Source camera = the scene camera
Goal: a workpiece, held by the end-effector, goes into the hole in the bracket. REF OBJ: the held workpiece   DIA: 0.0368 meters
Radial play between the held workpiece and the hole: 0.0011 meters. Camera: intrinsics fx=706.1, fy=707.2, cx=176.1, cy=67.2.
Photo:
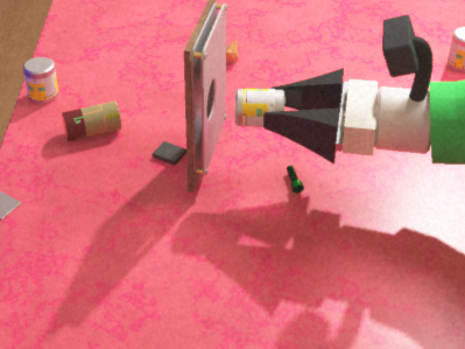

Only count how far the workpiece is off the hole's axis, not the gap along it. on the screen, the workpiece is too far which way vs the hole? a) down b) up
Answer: a
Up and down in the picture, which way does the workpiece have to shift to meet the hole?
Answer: Up
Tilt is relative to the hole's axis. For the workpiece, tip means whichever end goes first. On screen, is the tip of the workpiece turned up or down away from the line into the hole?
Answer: down
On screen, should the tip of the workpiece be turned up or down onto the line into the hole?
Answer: up
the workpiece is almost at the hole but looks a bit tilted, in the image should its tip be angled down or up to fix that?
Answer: its tip should be angled up.
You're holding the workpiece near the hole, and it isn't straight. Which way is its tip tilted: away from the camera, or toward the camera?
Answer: toward
